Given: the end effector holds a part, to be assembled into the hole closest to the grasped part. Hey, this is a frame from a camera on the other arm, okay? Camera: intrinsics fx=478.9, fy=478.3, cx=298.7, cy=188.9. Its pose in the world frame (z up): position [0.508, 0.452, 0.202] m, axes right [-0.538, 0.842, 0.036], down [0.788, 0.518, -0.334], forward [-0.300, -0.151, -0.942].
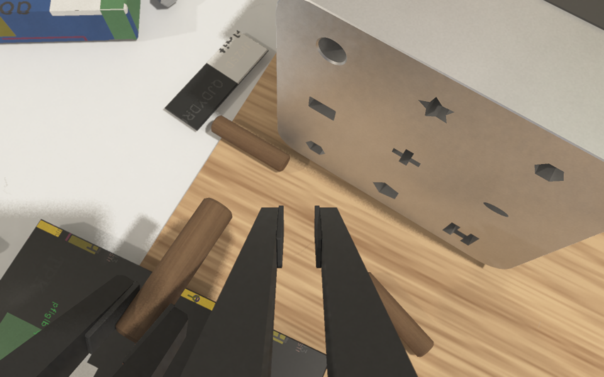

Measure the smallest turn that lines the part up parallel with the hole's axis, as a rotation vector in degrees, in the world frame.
[0, 1, -3]

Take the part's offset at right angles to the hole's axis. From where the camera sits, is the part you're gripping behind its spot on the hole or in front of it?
Behind

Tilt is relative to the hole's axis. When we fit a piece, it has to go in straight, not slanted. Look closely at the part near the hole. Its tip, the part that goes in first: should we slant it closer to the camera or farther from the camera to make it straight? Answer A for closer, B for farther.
A

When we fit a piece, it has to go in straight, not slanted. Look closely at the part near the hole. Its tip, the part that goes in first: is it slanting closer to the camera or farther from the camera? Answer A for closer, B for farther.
B

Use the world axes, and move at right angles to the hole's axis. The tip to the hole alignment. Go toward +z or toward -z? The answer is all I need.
+z

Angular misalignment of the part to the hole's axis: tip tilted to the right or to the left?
Left

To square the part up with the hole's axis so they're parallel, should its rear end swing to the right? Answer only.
No

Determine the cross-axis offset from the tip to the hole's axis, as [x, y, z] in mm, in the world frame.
[0.0, 0.2, 2.9]
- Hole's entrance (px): (331, 51)
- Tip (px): (219, 205)
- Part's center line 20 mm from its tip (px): (180, 263)
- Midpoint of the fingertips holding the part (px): (155, 302)
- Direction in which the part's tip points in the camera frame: [0.50, -0.80, 0.32]
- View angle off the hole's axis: 57°
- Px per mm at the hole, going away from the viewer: 1.7
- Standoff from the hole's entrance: 62.8 mm
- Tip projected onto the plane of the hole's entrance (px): (329, 56)
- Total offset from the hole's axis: 2.9 mm
